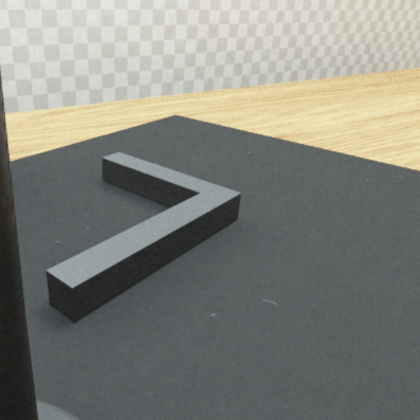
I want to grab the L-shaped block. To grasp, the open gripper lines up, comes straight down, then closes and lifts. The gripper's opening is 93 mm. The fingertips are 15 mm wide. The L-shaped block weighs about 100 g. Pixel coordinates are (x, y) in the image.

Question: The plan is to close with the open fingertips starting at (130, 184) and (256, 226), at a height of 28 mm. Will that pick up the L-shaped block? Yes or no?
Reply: No
